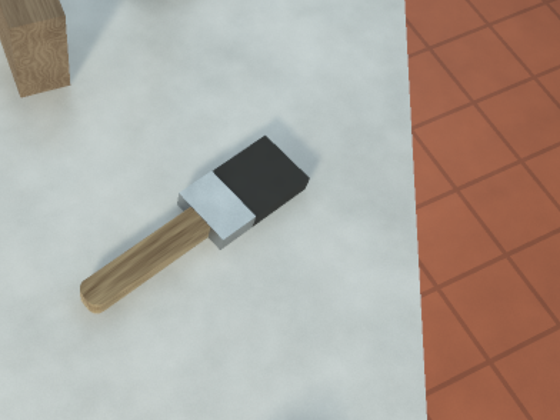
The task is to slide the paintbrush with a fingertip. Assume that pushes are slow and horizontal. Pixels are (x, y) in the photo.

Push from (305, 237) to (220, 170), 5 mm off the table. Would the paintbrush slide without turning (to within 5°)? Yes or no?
No
